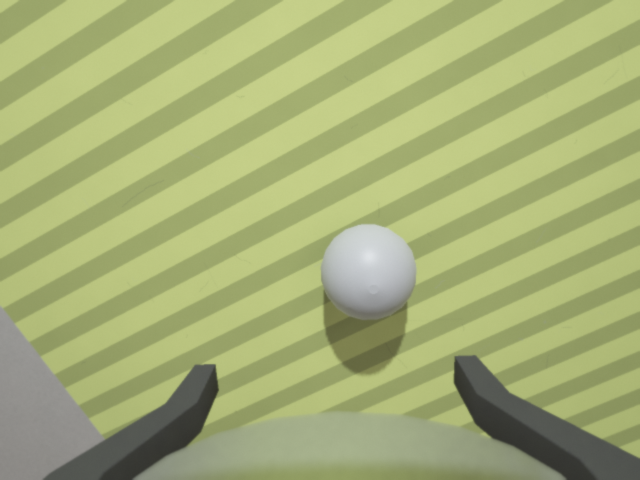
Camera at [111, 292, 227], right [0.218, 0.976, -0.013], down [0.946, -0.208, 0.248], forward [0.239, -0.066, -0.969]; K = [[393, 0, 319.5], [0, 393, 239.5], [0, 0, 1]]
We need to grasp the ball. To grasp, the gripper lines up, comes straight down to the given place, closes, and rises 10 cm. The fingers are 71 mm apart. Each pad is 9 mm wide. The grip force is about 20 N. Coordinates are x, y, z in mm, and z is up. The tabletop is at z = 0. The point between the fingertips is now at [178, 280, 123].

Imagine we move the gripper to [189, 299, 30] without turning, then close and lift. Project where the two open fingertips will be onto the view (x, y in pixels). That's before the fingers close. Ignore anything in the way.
[303, 286] and [437, 281]

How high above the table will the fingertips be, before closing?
30 mm

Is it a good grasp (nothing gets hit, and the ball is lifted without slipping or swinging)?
Yes.

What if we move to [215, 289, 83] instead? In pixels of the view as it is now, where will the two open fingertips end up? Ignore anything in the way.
[286, 392] and [456, 386]
